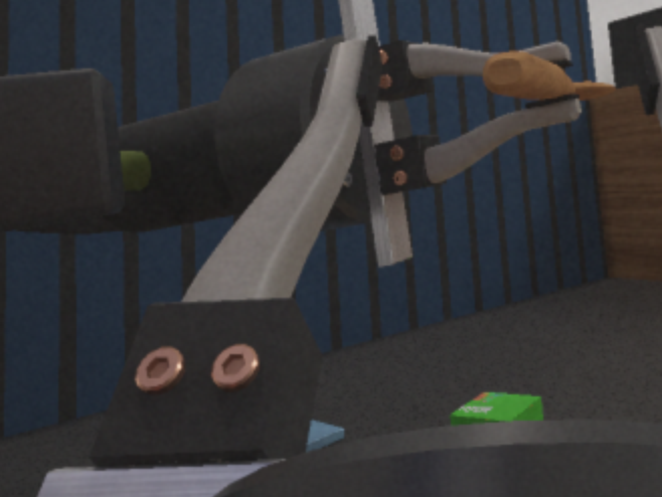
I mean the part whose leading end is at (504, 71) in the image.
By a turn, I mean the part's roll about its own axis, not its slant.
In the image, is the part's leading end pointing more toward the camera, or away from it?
Toward
